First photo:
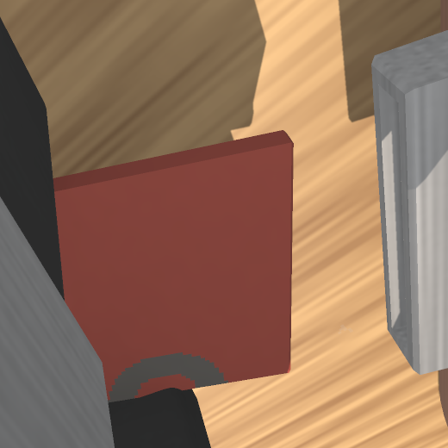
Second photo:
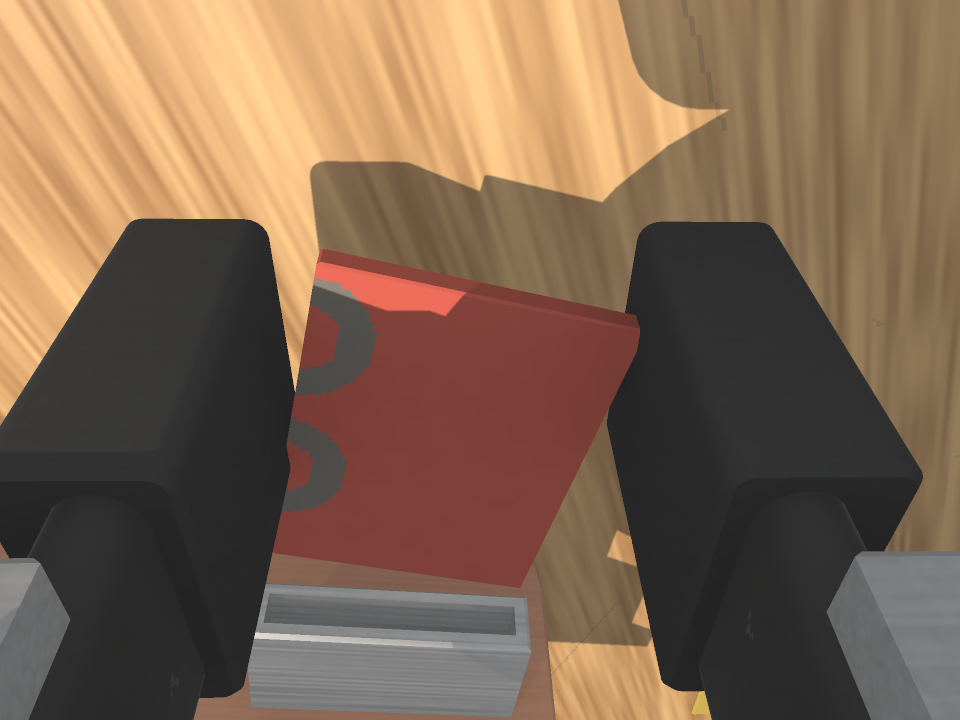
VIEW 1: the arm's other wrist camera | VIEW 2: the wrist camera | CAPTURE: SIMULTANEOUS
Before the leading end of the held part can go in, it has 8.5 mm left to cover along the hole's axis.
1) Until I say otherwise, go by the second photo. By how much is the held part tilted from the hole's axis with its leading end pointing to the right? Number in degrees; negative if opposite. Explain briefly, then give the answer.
Leading end at [398, 562]
30 mm back along its center line: [480, 312]
If it were straight, that would be at [425, 305]
The difference has a component of 55.4 px to the right
At about 13.84 px/mm, that's 55.4 / 13.84 = 4.0 mm
Its rear end leans asin(4.0 / 30) = 8° that way, so its leading end points to the left
Answer: -8

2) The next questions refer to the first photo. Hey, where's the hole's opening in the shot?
[394, 233]

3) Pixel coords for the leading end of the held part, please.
[288, 264]

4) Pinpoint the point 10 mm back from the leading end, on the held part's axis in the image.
[170, 286]

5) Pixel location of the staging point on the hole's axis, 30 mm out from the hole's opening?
[49, 335]

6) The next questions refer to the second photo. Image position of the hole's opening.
[392, 614]

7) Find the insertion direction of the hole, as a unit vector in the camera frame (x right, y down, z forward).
[-0.13, 0.77, 0.62]

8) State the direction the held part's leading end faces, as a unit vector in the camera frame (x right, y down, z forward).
[-0.26, 0.76, 0.60]

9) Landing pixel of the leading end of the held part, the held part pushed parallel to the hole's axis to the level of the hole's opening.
[392, 614]

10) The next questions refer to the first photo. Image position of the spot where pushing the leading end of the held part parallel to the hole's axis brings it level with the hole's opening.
[394, 233]
